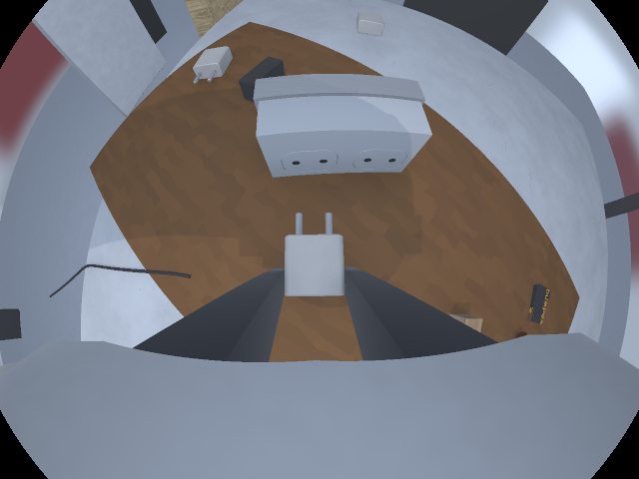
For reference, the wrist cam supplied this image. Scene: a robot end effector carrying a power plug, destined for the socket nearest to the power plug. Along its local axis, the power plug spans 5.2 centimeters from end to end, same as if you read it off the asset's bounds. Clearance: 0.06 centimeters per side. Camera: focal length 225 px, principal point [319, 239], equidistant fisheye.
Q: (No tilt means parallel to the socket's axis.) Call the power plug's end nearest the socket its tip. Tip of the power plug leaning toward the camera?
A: No
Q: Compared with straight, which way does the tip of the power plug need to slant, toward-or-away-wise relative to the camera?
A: Toward the camera
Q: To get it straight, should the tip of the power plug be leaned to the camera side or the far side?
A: Lean it 7° to the camera side.
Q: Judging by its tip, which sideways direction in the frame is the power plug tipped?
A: Right
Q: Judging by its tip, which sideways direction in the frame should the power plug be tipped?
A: Left
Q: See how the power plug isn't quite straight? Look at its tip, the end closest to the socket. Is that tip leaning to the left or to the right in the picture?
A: Right
